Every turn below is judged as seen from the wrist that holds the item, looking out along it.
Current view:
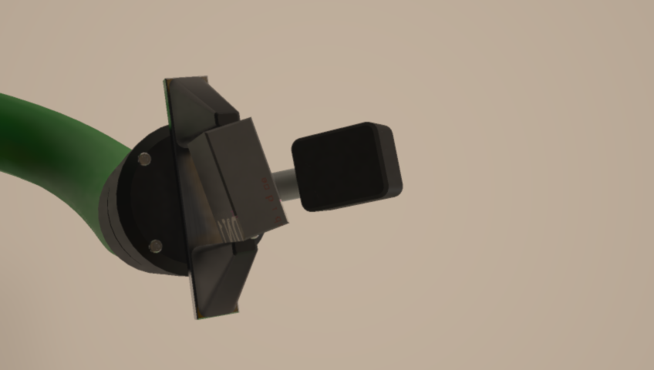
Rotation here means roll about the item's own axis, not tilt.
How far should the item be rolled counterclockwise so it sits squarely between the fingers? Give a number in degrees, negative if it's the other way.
12.6
